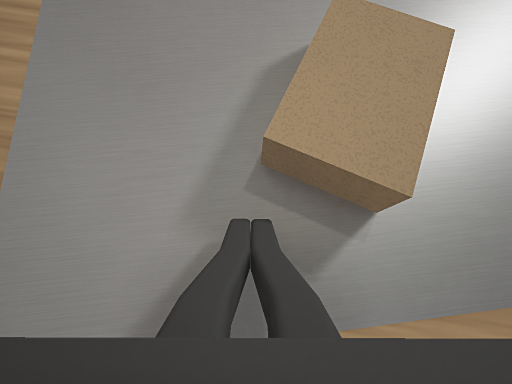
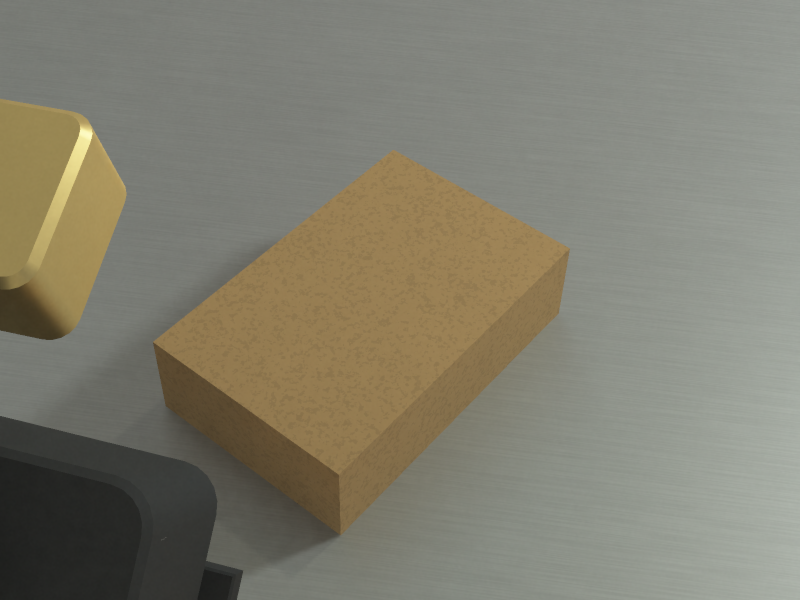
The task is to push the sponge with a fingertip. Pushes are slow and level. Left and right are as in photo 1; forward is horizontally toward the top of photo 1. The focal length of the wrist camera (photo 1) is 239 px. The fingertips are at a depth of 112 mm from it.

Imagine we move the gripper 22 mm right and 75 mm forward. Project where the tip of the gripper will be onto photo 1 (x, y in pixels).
(290, 97)

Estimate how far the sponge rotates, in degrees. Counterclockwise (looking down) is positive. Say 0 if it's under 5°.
-28

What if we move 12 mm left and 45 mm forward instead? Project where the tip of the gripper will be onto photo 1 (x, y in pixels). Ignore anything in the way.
(228, 144)

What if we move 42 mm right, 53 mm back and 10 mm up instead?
(364, 372)

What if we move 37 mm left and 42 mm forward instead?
(180, 148)

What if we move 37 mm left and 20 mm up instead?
(155, 222)
